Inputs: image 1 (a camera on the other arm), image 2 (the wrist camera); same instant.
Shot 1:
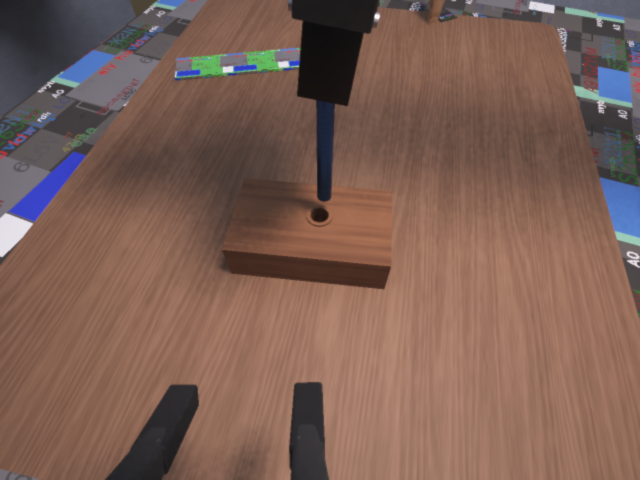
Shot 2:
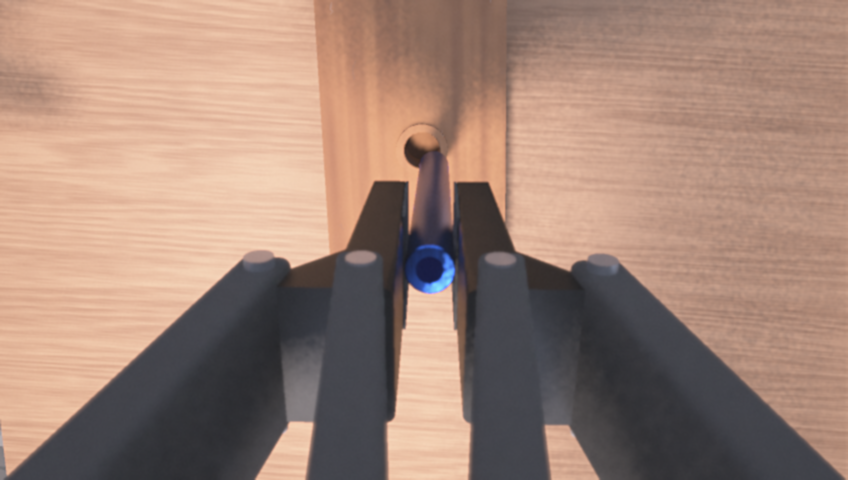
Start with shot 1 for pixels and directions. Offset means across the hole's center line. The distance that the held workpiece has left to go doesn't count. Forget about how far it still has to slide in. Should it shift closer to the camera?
Yes
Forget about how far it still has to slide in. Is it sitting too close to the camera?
No
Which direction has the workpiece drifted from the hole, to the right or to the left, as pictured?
It has drifted to the right.
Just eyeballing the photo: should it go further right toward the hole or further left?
It should go further left.
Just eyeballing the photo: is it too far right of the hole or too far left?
It's too far right.
